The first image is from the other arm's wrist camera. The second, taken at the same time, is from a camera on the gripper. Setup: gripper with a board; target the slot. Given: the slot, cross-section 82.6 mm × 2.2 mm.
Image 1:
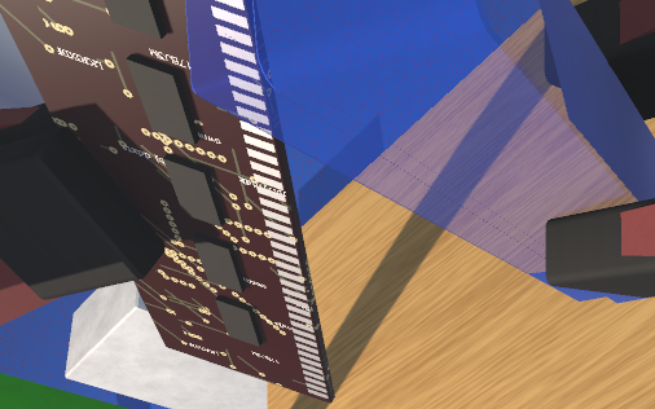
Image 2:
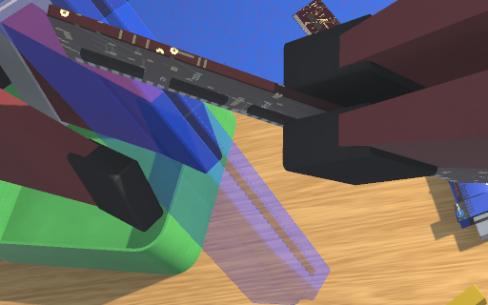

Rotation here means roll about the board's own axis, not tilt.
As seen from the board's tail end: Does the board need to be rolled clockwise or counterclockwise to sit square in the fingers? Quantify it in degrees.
Counterclockwise, 11.7°
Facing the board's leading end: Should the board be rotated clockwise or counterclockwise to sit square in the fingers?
Clockwise
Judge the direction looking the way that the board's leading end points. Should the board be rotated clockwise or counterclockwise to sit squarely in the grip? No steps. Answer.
Counterclockwise
